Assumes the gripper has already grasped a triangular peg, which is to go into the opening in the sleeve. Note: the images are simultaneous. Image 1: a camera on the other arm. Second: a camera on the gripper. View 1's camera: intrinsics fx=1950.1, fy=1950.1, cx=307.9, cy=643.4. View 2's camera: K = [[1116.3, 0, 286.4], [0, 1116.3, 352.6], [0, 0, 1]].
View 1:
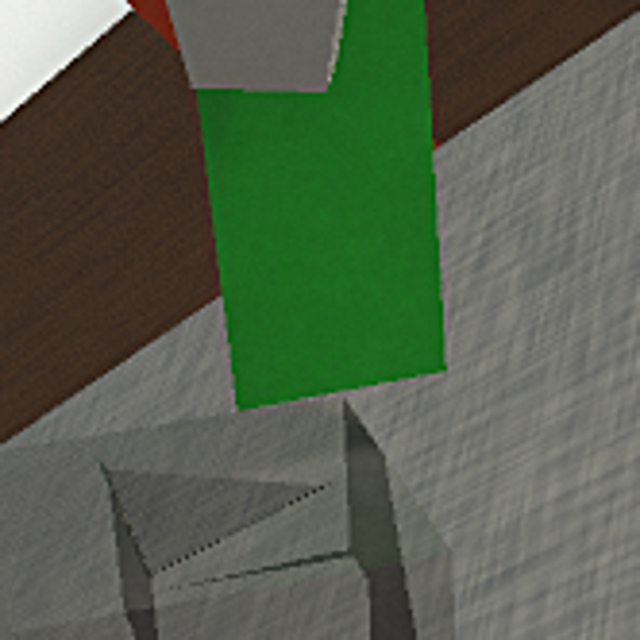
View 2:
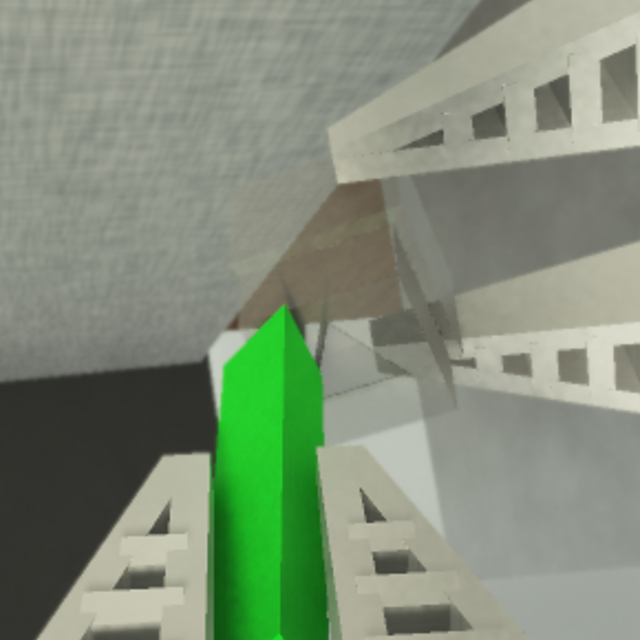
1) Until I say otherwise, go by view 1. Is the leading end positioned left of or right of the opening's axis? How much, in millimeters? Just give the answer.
7.5 mm right
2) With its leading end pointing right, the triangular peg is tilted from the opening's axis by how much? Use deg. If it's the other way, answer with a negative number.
+2
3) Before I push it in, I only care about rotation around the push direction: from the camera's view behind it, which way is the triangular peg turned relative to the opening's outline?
Clockwise
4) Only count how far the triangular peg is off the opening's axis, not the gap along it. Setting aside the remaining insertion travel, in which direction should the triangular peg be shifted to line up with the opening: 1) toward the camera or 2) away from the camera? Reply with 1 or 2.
1
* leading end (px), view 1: (326, 366)
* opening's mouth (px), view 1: (194, 502)
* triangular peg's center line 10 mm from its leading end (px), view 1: (309, 188)
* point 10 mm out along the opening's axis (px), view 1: (178, 322)
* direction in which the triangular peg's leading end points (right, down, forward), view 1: [0.09, 0.84, 0.54]
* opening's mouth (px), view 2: (350, 369)
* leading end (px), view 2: (276, 349)
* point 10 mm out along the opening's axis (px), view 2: (352, 426)
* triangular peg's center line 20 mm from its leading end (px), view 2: (273, 480)
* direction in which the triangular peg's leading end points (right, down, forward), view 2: [0.01, -0.65, 0.76]
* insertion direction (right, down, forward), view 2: [0.03, -0.62, 0.78]
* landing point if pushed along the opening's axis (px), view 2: (277, 328)
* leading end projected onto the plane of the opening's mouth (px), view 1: (330, 431)
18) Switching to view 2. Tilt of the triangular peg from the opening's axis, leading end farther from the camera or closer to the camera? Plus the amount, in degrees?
2 degrees closer
